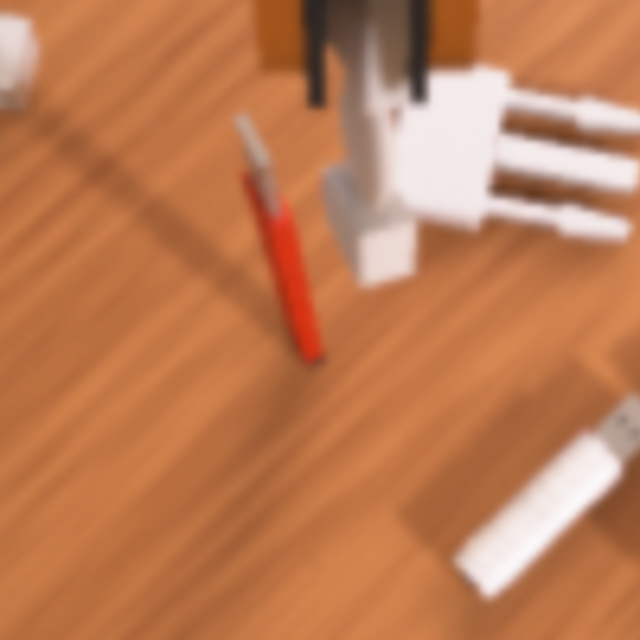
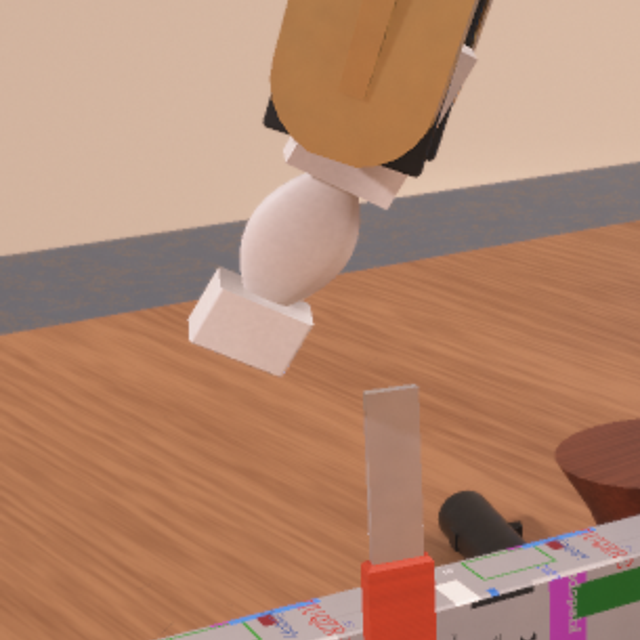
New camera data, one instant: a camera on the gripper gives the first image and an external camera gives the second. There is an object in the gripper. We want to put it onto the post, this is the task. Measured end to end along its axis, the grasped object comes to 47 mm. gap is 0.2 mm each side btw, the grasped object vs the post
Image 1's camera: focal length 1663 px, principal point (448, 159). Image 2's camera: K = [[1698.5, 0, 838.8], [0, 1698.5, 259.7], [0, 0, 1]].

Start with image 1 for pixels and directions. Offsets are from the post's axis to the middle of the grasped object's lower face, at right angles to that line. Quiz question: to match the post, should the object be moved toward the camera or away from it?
Away from it
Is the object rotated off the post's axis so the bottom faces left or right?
Left
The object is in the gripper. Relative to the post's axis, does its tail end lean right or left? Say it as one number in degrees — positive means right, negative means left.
6
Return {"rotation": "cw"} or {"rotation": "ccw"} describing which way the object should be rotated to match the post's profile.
{"rotation": "ccw"}
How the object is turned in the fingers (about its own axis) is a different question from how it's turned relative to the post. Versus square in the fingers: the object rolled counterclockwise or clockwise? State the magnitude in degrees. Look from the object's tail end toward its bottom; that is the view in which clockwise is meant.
Counterclockwise, 20°
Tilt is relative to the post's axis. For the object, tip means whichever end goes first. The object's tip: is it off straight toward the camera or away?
Toward, by 31°.
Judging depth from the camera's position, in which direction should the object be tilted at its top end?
Toward the camera's position
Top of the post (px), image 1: (252, 140)
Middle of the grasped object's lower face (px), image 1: (369, 246)
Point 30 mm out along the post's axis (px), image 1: (229, 52)
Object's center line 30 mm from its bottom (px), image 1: (367, 35)
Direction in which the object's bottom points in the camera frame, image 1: [-0.02, 0.75, 0.66]
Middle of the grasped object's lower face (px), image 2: (234, 349)
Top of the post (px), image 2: (390, 389)
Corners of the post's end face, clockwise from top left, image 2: (362, 391), (415, 383), (418, 386), (365, 394)
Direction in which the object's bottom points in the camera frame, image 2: [-0.54, 0.82, 0.17]
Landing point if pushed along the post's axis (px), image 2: (238, 423)
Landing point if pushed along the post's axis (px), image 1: (370, 266)
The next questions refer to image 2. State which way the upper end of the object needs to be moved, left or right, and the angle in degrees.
Left, 30 degrees
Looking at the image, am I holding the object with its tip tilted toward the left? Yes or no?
Yes
